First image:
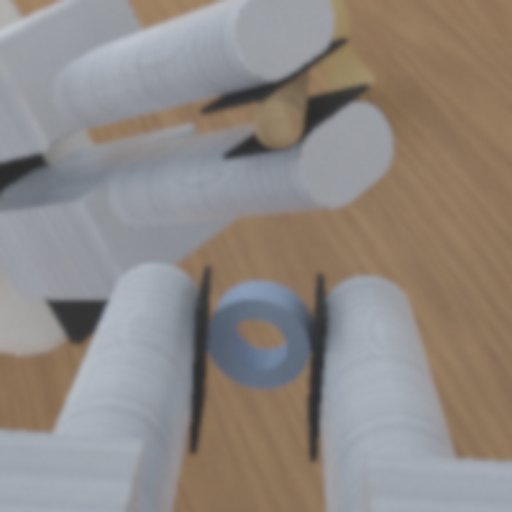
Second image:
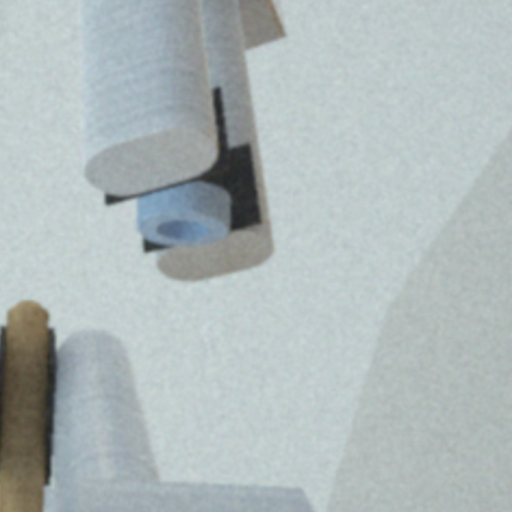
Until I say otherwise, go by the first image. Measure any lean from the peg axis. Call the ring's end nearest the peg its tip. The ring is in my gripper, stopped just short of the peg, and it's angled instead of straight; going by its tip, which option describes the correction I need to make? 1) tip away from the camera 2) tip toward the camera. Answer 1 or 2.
1
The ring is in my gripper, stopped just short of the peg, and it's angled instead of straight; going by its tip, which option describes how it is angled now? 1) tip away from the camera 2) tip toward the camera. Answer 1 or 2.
2
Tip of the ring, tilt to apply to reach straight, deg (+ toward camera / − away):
-7°
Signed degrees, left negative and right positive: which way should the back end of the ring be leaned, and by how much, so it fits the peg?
+5°
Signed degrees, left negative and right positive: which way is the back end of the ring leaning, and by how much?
-5°
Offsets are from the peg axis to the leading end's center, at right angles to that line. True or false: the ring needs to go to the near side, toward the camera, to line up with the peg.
True
